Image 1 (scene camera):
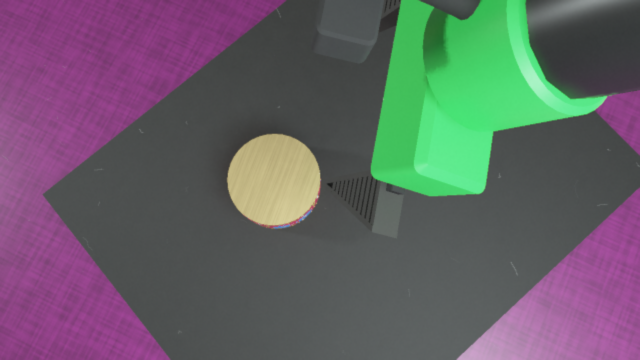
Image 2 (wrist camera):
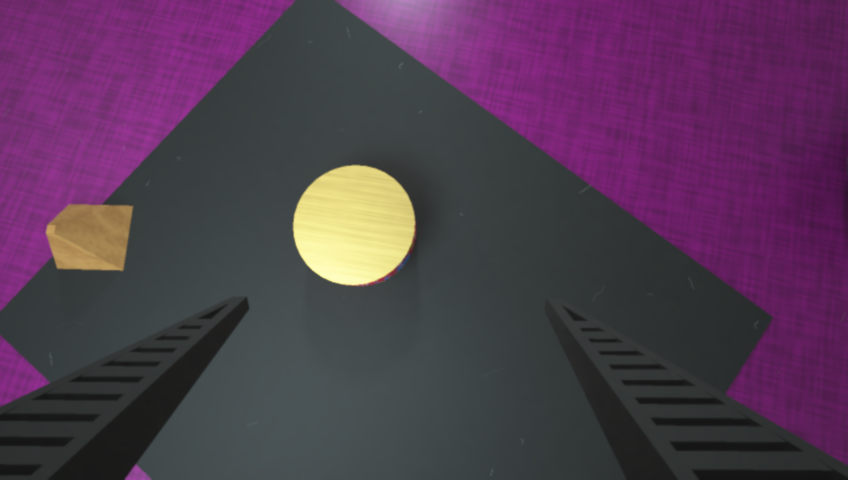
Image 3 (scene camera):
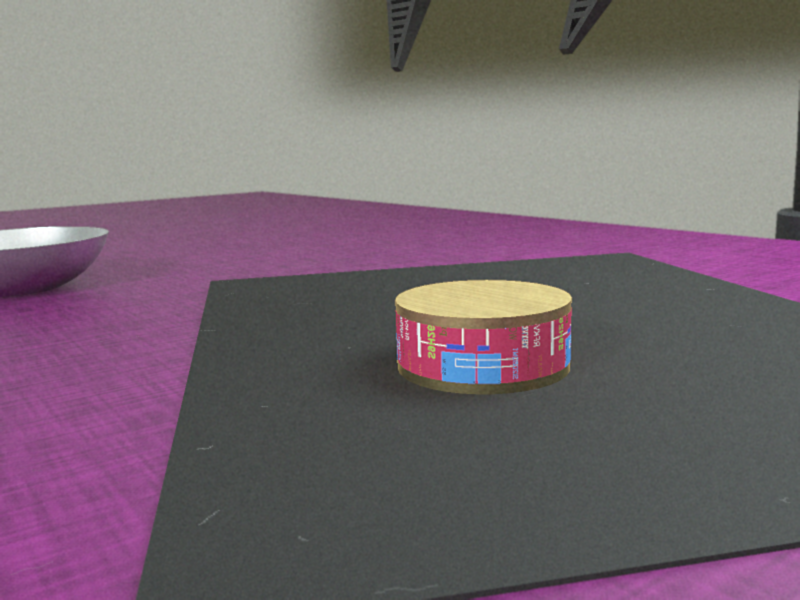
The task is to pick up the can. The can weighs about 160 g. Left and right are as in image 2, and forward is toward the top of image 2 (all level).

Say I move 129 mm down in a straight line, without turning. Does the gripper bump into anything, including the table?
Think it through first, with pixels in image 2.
Path of the gripper's tip: (396, 303) to (410, 298)
Height above the table: 151 mm to 23 mm
Nothing is in the way.
Answer: No
